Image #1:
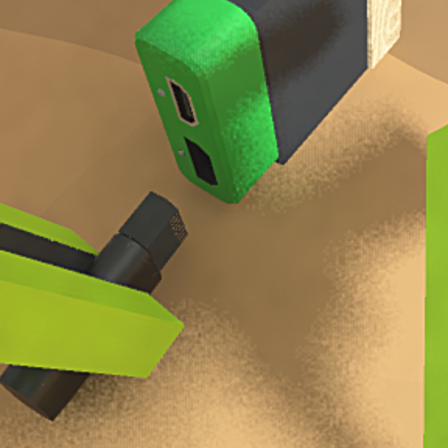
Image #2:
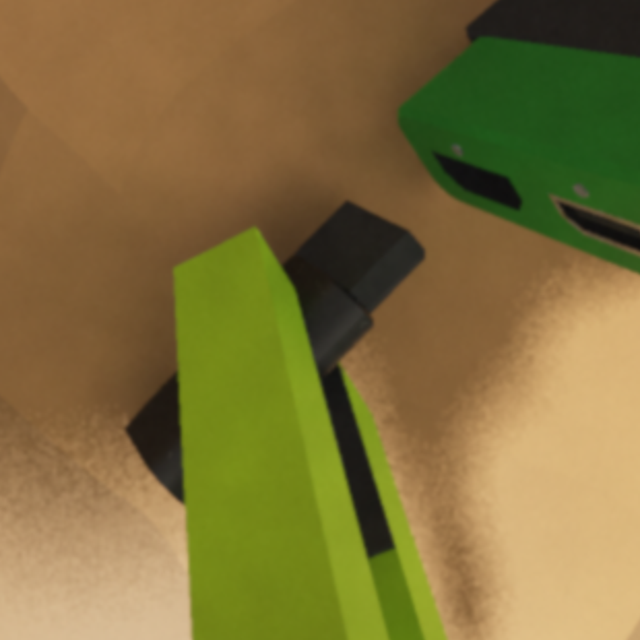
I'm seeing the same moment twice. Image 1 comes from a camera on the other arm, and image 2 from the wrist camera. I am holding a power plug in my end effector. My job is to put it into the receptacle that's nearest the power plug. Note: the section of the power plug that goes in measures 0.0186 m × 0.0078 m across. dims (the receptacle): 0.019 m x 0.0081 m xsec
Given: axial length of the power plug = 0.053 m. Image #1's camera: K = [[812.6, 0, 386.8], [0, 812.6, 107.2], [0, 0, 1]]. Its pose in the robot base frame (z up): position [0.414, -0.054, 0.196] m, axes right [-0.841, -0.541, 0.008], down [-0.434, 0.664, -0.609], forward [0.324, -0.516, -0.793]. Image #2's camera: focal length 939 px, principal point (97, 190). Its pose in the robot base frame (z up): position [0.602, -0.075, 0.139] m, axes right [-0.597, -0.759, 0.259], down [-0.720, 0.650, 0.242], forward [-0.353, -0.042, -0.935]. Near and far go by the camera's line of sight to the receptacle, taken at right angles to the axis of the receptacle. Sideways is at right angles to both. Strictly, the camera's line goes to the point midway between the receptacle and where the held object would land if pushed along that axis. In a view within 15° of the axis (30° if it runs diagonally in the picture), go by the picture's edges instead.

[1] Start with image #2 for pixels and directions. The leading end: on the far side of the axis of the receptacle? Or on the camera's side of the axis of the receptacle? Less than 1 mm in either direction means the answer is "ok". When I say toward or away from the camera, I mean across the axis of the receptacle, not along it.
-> far side

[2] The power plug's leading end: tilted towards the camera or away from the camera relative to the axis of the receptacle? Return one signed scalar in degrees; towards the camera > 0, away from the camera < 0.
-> 3.1

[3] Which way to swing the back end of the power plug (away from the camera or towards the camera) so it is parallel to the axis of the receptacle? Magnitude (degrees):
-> 3.1° towards

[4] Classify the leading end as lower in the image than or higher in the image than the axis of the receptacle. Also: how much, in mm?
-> 3 mm higher

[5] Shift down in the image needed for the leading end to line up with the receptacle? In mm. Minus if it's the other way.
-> 3

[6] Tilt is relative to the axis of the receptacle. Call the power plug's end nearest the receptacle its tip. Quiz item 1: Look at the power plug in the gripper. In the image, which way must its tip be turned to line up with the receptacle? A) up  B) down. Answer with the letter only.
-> B

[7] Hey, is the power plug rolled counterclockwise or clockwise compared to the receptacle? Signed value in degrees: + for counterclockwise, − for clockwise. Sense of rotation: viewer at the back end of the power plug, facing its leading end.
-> 0.5

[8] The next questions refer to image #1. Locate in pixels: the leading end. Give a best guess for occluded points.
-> (171, 215)

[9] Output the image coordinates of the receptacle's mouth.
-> (202, 164)

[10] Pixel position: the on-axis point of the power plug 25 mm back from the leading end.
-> (108, 295)

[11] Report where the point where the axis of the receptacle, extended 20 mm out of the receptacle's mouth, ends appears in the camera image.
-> (149, 220)

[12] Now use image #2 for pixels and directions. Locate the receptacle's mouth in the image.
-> (478, 181)

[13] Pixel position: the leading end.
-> (389, 229)

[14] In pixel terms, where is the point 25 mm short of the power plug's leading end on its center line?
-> (280, 340)

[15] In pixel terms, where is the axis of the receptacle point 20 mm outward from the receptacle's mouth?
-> (382, 266)

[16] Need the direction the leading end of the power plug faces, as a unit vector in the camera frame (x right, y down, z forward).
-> [0.70, -0.71, 0.01]

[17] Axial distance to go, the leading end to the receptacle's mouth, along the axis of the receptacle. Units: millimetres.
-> 14 mm

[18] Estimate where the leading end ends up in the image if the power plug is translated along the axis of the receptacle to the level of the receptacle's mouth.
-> (454, 173)

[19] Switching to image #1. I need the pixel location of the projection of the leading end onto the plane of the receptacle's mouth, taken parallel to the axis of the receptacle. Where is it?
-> (206, 177)
